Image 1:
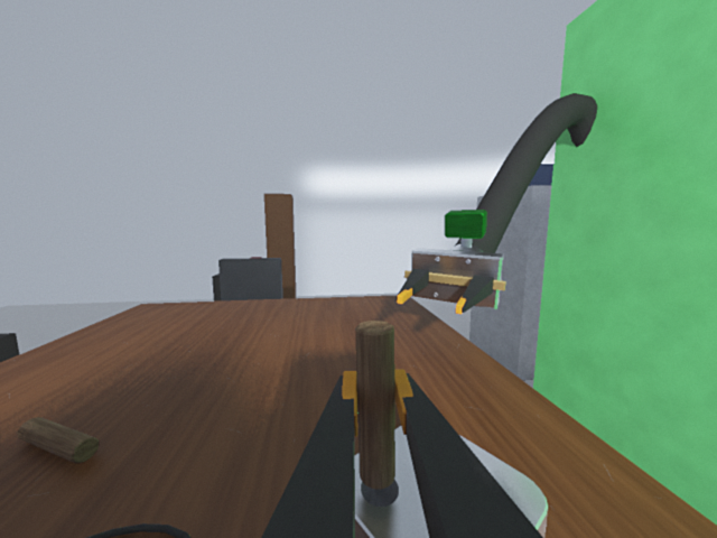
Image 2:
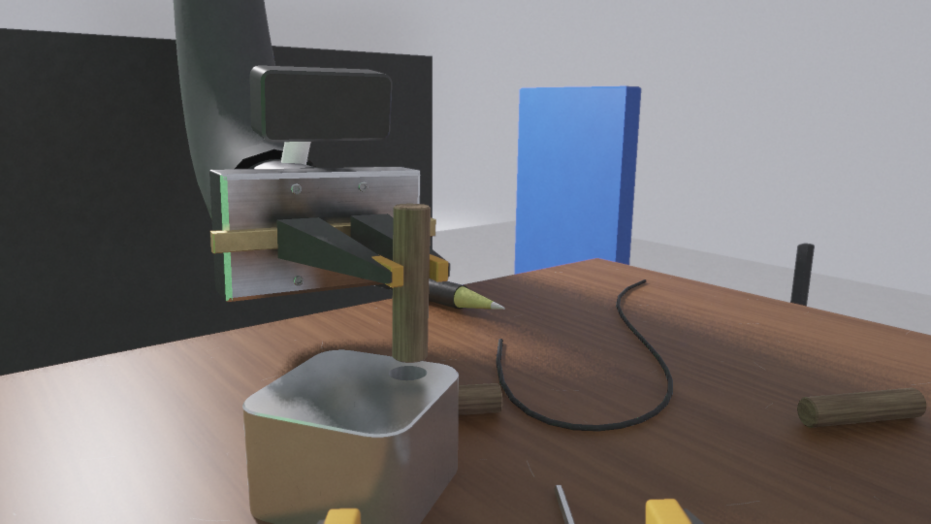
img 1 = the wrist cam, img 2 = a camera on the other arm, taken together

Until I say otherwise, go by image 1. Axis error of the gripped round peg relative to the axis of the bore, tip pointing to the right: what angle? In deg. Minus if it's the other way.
1
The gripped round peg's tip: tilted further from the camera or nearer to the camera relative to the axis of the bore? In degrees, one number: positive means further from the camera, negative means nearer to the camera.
0
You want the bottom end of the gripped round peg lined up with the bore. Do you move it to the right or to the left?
right
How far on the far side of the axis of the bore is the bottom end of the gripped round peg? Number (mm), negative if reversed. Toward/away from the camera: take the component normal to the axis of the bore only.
0
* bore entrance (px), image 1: (379, 488)
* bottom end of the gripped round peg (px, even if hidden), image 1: (377, 474)
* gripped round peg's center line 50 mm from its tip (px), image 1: (375, 354)
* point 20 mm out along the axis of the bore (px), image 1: (380, 442)
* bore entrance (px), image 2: (408, 373)
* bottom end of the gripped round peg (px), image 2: (409, 357)
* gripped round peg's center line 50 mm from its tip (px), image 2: (411, 233)
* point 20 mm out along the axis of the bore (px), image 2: (407, 325)
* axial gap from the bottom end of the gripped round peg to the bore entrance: 6 mm
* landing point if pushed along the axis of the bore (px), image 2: (409, 372)
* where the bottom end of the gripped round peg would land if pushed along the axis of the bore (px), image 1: (377, 488)
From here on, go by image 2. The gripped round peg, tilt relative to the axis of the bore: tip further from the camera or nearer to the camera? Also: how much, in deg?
nearer, 1°
